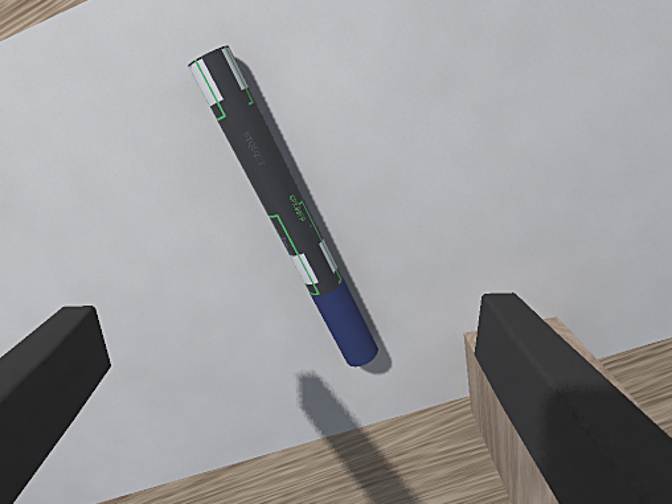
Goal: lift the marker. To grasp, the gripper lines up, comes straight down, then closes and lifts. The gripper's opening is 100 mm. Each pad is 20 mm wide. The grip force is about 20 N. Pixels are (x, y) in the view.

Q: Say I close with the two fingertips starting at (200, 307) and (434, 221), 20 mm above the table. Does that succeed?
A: No
